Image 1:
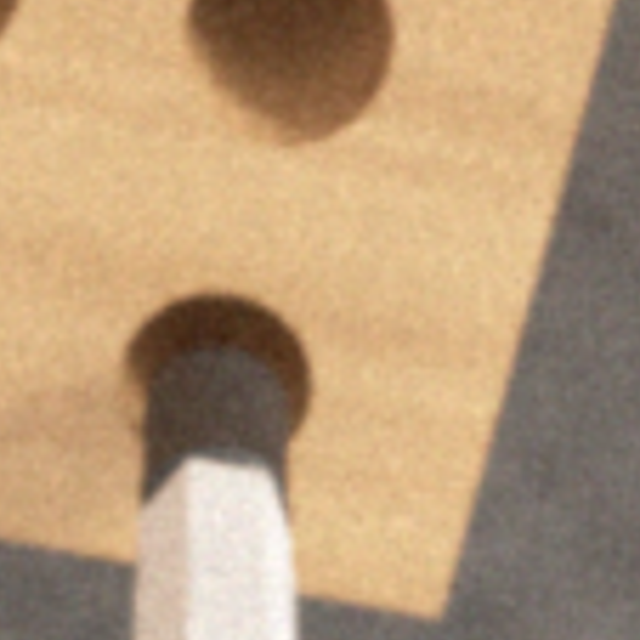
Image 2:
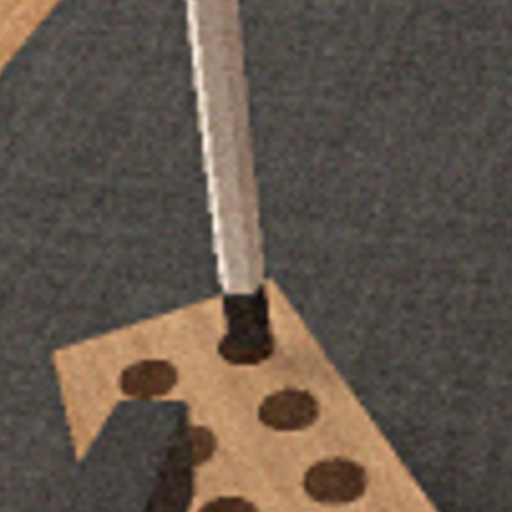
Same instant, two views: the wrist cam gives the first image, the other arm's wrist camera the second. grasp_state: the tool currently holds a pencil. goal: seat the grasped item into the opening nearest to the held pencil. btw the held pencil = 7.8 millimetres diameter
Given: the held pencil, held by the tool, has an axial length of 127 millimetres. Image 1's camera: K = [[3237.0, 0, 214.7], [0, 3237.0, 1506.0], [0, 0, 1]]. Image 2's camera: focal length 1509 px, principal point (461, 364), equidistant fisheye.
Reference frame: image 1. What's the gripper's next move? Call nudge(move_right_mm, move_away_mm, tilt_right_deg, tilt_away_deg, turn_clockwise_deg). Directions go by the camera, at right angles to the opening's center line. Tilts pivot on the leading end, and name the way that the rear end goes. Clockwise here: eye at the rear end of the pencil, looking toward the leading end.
nudge(0.0, -0.5, 0, 0, 0)
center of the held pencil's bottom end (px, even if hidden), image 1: (214, 407)
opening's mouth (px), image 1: (215, 386)
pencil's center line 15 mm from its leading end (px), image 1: (214, 549)
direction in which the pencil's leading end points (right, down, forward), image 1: [0.00, -0.72, 0.70]
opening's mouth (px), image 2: (247, 345)
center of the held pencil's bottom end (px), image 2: (249, 338)
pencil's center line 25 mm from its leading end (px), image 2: (235, 223)
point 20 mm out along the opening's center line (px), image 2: (236, 254)
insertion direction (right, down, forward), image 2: [0.00, 0.75, 0.66]
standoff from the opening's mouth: 1.3 mm
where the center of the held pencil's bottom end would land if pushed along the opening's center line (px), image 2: (250, 344)
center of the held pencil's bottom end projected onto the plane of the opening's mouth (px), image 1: (214, 396)
